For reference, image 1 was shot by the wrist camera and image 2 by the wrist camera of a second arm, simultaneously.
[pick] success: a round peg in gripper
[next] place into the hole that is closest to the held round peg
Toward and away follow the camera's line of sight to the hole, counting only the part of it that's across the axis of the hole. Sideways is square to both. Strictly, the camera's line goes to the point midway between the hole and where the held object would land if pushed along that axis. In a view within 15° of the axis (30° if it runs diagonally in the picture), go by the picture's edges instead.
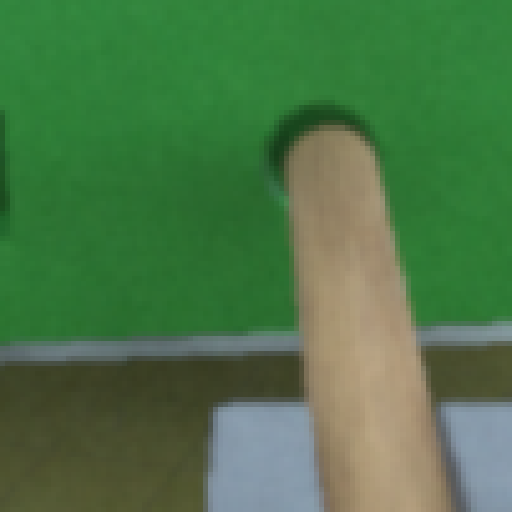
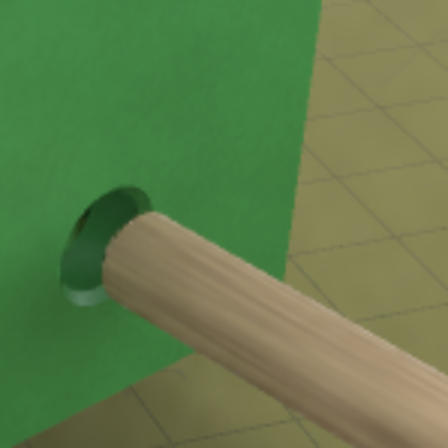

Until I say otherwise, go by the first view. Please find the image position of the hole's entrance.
(321, 160)

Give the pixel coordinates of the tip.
(330, 166)

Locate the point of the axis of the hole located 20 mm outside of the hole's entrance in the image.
(337, 258)

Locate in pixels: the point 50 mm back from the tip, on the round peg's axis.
(376, 457)

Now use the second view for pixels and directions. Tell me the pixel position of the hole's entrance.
(107, 246)

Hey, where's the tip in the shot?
(127, 251)

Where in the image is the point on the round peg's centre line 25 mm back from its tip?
(402, 413)

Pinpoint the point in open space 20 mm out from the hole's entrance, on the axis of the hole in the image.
(320, 375)

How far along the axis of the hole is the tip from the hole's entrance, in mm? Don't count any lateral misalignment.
1.4 mm

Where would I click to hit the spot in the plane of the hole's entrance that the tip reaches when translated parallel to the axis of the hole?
(113, 242)

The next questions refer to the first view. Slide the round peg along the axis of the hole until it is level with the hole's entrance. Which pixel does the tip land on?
(329, 160)

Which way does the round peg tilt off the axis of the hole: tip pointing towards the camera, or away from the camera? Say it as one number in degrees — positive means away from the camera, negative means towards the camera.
1

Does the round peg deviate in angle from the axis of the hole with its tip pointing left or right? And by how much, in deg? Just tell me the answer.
right, 1 degree
